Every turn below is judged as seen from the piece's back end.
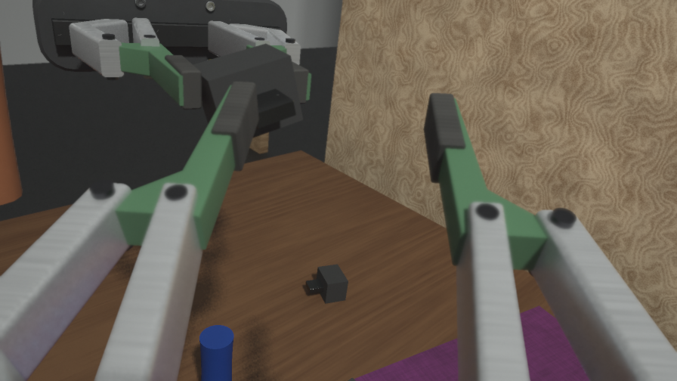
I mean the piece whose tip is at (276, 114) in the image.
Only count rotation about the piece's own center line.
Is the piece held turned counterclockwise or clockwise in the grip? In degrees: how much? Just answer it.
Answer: 16° clockwise
